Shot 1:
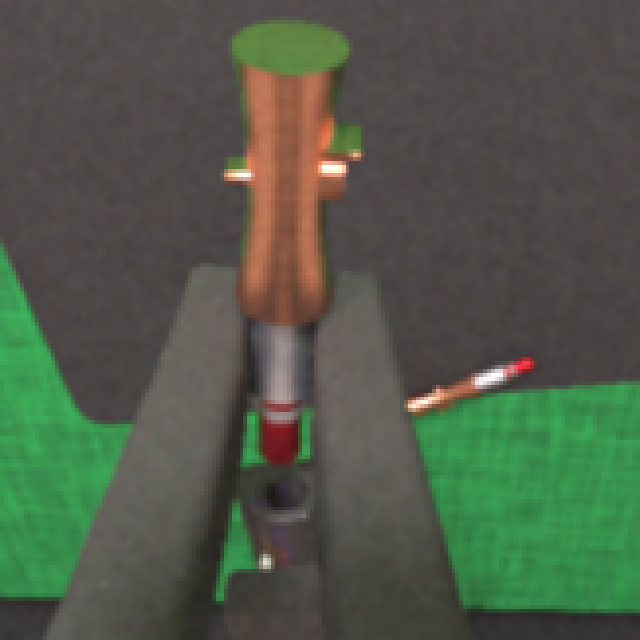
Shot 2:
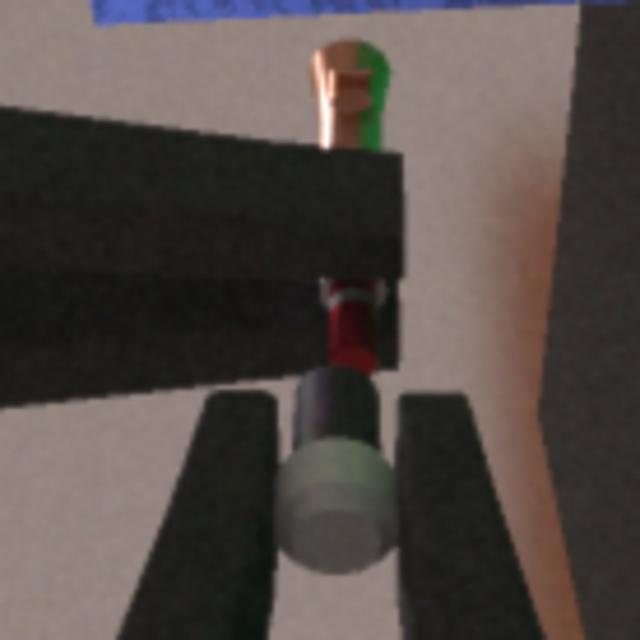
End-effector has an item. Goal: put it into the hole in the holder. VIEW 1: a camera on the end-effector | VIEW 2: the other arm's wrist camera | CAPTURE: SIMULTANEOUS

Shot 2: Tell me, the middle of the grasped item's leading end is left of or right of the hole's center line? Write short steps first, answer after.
Tip at (354, 365), hole at (336, 397)
Gap along the axis ≈ 6.3 mm
Pushed straight in, it lands at (354, 397)
Its miss has a component of 17.3 px right
Scale that way ≈ 8.82 px/mm
Offset = 17.3 / 8.82 = 2.0 mm
Answer: right

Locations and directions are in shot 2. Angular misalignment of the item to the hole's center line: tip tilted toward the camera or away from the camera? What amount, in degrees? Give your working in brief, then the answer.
Tip at (354, 365)
50 mm back along its center line: (350, 109)
If it were straight, that would be at (352, 167)
The difference has a component of 61.3 px toward the camera
At about 6.39 px/mm, that's 61.3 / 6.39 = 9.6 mm
Its rear end leans asin(9.6 / 50) = 11° that way, so its tip points away from the camera
Answer: 11° away

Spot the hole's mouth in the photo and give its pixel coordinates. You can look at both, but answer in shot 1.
(286, 492)

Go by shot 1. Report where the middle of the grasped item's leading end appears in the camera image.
(279, 450)

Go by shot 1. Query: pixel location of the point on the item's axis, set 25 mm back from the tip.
(283, 304)

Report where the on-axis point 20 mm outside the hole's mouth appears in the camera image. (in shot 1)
(259, 385)

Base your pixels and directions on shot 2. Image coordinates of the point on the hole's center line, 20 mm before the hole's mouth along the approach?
(337, 302)

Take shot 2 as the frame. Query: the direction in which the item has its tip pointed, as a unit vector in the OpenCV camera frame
[0.01, 0.76, -0.65]

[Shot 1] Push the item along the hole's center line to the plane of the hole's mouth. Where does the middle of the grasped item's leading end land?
(287, 481)
